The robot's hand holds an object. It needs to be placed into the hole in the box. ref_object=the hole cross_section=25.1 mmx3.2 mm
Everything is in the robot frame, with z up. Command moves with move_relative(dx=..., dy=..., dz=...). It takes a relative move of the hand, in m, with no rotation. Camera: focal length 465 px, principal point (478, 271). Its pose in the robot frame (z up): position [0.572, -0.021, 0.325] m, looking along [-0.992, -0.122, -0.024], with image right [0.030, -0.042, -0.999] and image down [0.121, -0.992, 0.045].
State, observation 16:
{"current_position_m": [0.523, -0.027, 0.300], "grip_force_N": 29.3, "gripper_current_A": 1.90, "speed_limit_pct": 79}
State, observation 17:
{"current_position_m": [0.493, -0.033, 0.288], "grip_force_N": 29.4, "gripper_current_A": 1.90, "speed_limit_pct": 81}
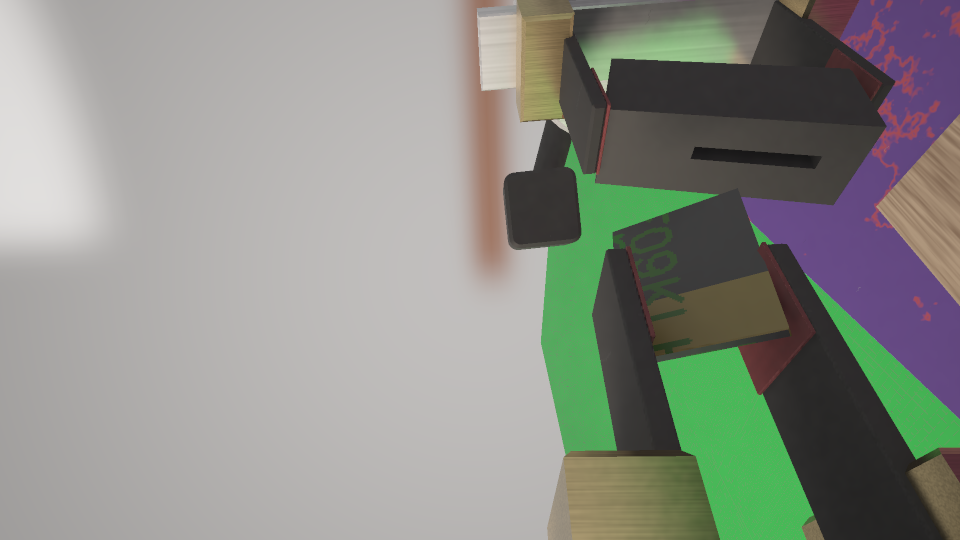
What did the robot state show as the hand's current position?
[0.493, -0.033, 0.288]
